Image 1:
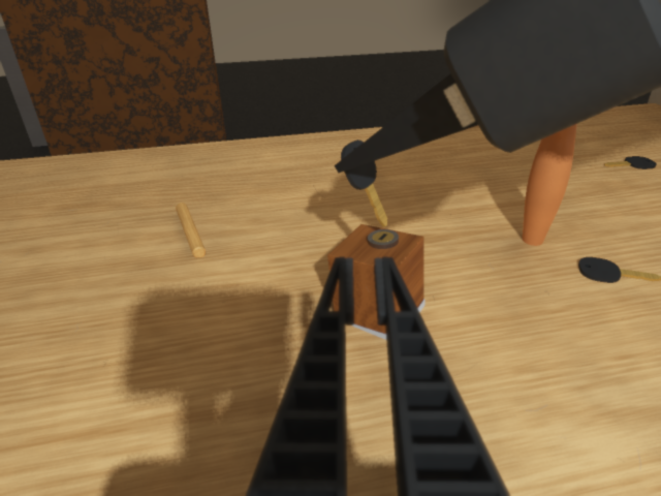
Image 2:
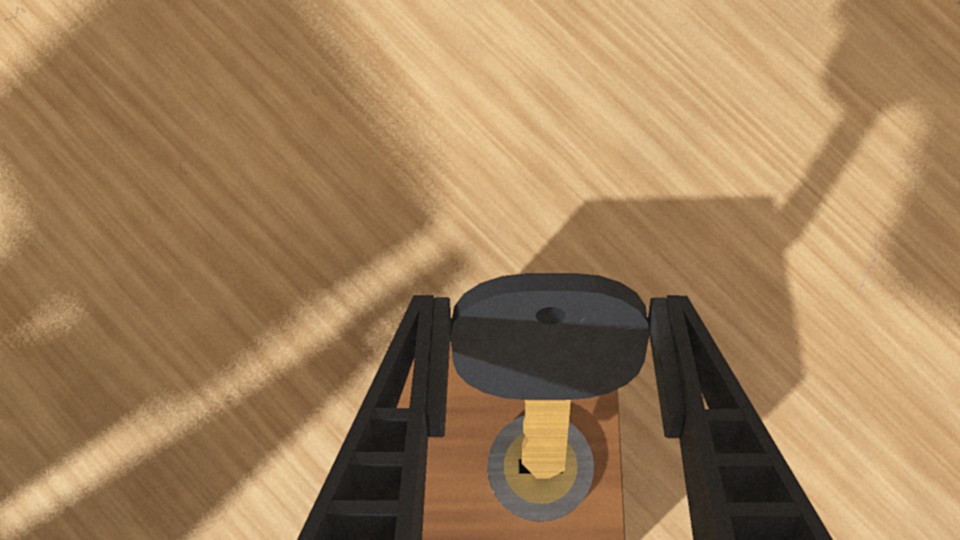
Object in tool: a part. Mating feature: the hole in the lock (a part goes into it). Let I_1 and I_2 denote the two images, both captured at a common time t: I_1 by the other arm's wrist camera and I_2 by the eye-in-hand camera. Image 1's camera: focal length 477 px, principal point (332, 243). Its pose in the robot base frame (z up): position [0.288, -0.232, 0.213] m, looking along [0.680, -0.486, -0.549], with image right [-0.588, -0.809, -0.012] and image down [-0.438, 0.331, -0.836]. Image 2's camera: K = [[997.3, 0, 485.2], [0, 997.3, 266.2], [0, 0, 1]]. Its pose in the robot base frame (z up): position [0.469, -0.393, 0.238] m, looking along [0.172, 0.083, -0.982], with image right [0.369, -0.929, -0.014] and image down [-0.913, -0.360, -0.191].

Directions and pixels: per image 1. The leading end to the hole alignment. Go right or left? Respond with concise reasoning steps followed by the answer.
Leading end at (385, 225), hole at (383, 236)
Gap along the axis ≈ 8.1 mm
Pushed straight in, it lands at (385, 237)
Its miss has a component of 2.9 px right
Scale that way ≈ 1.64 px/mm
Offset = 2.9 / 1.64 = 1.8 mm
Answer: left
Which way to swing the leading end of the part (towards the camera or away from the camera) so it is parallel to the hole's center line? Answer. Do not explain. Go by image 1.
away
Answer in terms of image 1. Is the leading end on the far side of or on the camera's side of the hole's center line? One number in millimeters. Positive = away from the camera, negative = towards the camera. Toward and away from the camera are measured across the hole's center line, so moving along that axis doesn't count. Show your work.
Leading end at (385, 225), hole at (383, 236)
Gap along the axis ≈ 8.1 mm
Pushed straight in, it lands at (385, 237)
Its miss has a component of 0.7 px towards the camera
Scale that way ≈ 0.81 px/mm
Offset = 0.7 / 0.81 = 0.9 mm
Answer: -0.9
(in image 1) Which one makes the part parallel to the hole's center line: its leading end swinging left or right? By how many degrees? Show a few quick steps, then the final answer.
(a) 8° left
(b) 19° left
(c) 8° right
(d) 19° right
Leading end at (385, 225)
50 mm back along its center line: (352, 149)
If it were straight, that would be at (381, 146)
The difference has a component of 29.3 px left
At about 1.78 px/mm, that's 29.3 / 1.78 = 16.5 mm
Its tail end leans asin(16.5 / 50) = 19° that way, so its leading end points right
Answer: b
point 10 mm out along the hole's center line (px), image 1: (382, 222)
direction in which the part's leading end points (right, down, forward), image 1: [0.41, 0.87, 0.29]
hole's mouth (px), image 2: (540, 466)
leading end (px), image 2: (542, 473)
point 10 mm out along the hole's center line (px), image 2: (542, 460)
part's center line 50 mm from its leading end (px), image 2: (550, 299)
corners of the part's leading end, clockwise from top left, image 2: (536, 468), (548, 468), (549, 478), (536, 478)
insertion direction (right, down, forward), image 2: [0.01, 0.29, 0.96]
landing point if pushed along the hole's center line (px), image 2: (540, 477)
